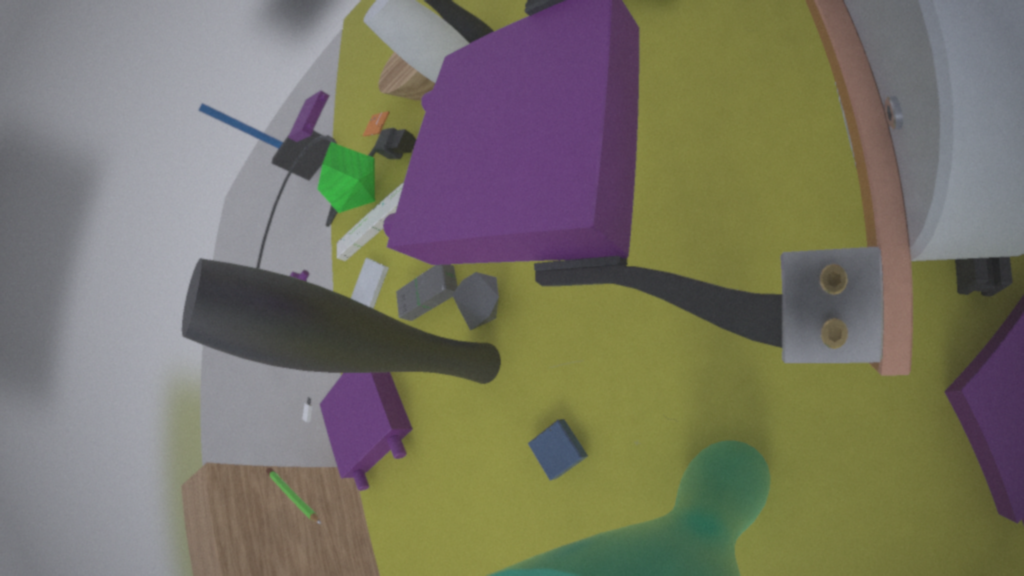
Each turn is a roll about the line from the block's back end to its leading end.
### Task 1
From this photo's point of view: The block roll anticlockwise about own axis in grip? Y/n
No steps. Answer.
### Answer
no
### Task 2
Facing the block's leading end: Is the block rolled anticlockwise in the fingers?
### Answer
yes
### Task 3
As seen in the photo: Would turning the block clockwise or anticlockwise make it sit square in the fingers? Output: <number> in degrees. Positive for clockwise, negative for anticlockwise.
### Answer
-14
